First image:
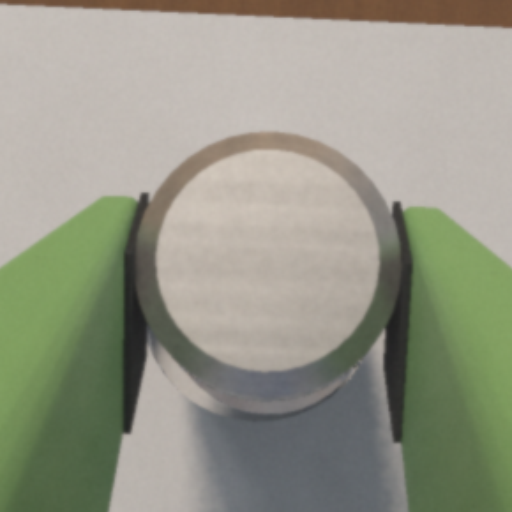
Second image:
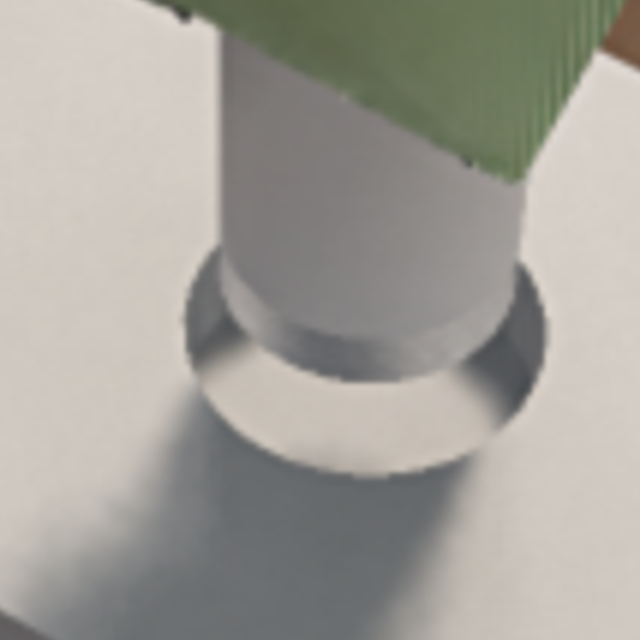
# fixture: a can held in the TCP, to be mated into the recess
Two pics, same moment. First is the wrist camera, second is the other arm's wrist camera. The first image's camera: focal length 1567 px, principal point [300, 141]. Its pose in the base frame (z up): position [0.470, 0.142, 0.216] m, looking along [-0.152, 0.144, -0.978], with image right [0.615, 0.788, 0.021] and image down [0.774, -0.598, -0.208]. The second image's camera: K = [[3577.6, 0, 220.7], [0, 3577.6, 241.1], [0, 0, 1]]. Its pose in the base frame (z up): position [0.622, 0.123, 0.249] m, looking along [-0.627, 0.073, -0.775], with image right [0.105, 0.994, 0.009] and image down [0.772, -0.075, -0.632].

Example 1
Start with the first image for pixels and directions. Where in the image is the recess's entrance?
[259, 301]

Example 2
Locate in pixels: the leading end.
[269, 314]

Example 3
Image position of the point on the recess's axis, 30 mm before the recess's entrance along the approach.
[257, 269]

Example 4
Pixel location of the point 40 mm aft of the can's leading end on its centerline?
[268, 272]

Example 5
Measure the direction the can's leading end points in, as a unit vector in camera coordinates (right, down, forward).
[-0.02, 0.20, 0.98]

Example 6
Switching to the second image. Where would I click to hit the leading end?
[366, 280]

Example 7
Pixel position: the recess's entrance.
[365, 326]

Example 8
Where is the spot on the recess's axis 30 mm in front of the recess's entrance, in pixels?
[382, 69]

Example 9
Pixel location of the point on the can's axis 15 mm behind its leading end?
[373, 151]

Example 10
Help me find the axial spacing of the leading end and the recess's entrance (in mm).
9 mm

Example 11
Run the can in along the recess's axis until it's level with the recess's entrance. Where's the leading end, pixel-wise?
[361, 354]

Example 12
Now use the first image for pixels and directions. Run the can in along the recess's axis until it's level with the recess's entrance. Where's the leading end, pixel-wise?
[269, 322]

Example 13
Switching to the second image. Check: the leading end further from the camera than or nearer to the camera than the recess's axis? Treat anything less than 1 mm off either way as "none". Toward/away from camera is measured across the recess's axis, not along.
Nearer

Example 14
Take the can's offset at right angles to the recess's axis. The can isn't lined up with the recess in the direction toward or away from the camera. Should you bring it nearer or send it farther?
Farther

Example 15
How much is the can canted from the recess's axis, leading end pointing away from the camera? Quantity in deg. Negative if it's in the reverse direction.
0

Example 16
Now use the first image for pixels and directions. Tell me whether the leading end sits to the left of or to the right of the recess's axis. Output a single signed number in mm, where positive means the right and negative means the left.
1

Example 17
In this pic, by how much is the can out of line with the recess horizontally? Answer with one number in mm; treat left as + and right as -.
-1 mm
